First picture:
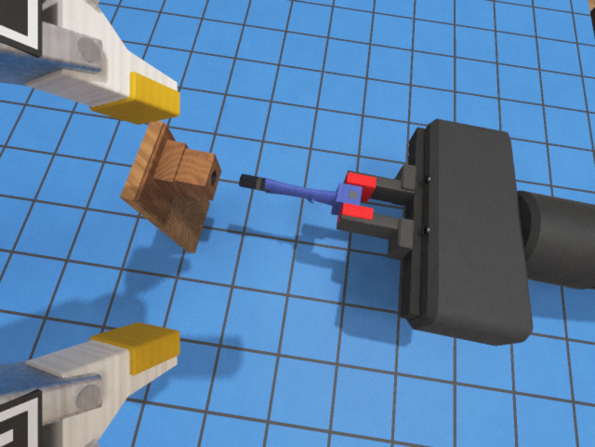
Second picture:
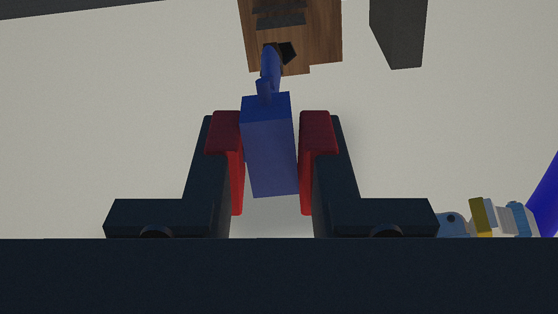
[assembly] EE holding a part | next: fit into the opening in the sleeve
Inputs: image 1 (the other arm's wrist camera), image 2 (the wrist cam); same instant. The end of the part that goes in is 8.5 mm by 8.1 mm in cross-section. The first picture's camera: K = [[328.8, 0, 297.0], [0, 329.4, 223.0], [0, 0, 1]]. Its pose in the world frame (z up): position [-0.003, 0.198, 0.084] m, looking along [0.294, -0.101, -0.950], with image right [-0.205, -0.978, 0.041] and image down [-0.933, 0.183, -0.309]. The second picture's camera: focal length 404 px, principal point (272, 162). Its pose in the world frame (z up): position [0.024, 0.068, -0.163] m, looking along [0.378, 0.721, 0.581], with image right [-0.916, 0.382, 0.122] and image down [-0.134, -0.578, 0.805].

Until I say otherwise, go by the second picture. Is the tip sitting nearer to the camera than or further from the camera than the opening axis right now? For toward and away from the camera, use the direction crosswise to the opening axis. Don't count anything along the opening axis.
Nearer
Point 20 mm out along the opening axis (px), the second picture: (285, 71)
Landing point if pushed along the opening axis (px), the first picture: (218, 176)
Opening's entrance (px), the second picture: (283, 52)
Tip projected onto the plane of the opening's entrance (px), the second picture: (270, 38)
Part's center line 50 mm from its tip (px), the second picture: (271, 112)
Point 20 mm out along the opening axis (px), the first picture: (246, 184)
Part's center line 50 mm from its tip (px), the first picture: (318, 195)
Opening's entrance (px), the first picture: (213, 178)

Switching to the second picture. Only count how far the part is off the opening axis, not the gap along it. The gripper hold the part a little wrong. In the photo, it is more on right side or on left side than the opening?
Left side

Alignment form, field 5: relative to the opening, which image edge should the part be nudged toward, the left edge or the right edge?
Right edge
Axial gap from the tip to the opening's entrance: 14.6 mm
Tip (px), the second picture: (271, 51)
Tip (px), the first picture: (240, 180)
